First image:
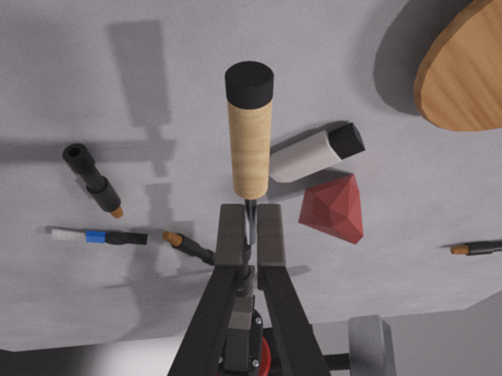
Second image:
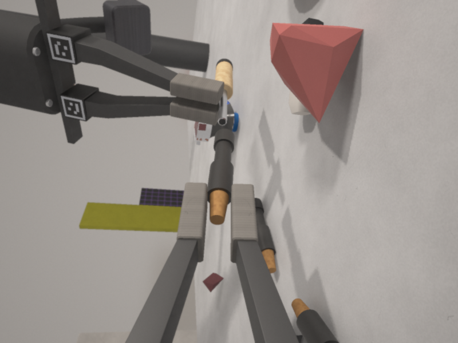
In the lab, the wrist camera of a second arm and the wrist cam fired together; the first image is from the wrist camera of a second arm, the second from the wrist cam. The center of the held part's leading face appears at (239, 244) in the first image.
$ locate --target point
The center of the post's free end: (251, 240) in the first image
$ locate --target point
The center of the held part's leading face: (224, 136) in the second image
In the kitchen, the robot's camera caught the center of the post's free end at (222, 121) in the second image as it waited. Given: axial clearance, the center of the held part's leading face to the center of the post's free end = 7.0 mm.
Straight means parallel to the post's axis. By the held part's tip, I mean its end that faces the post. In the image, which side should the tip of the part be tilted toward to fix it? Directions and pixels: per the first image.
Left
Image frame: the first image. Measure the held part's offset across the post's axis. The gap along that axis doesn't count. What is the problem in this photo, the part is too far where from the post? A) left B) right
A
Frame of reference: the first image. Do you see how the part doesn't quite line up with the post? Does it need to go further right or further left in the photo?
It needs to go further right.
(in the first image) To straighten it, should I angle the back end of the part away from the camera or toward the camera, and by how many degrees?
Away from the camera, 2 degrees
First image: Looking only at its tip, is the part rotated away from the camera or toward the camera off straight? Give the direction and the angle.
Away from the camera, 2°
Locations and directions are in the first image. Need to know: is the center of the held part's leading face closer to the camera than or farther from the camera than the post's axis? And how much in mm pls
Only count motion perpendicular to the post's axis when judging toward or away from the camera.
2.4 mm farther
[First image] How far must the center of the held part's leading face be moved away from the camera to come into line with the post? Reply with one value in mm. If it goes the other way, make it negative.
-2.4
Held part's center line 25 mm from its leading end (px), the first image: (240, 268)
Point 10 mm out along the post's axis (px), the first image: (251, 250)
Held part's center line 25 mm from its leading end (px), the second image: (222, 163)
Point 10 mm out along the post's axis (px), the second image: (222, 130)
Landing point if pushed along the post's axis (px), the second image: (224, 130)
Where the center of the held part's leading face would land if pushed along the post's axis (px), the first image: (239, 236)
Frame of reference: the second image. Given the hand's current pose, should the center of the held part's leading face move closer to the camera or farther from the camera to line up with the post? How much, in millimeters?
5.7 mm closer
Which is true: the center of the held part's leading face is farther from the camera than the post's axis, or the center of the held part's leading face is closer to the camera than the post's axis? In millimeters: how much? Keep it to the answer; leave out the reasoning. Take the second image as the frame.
5.7 mm farther
